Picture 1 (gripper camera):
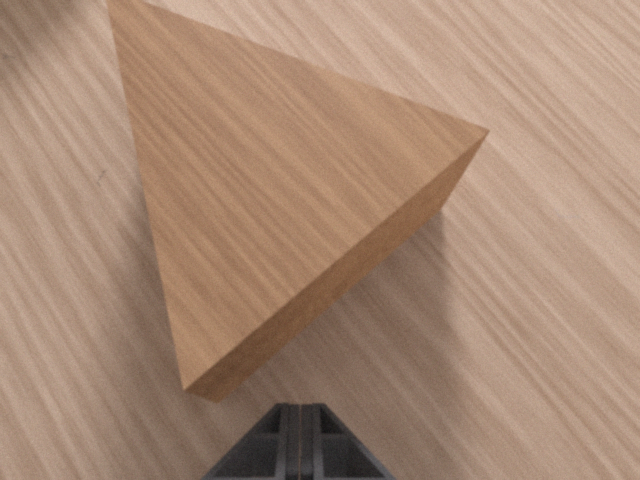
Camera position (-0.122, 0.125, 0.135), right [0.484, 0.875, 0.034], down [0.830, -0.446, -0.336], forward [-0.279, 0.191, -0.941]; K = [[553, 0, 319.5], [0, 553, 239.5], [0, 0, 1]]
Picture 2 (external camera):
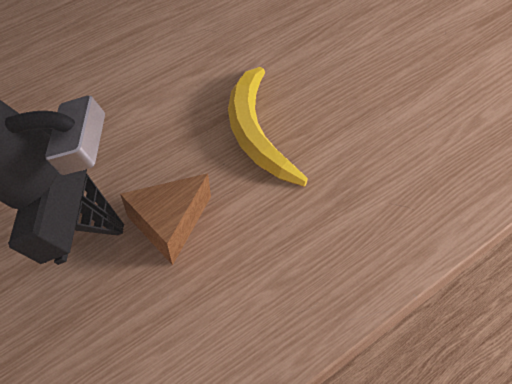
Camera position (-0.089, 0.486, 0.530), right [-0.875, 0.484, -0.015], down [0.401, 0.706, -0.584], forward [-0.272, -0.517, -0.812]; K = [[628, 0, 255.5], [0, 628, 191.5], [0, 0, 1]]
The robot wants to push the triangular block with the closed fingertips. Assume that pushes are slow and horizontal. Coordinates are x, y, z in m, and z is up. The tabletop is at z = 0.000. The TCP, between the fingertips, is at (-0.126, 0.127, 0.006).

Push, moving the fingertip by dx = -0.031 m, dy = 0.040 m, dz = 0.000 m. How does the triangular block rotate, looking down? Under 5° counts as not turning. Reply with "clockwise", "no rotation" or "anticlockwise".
anticlockwise

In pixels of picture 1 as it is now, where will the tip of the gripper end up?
(381, 223)

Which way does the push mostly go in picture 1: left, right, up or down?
up
